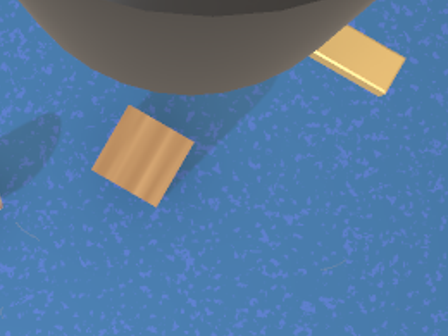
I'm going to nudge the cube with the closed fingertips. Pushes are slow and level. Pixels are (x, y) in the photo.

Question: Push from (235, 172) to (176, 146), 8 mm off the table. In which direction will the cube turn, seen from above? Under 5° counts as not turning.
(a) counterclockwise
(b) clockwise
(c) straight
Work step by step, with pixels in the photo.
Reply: In the photo, it goes mostly left.
The center of mass is at (144, 157).
The push's line passes above the center of mass.
Pushing left, above the center of mass, turns it counterclockwise.
Answer: a
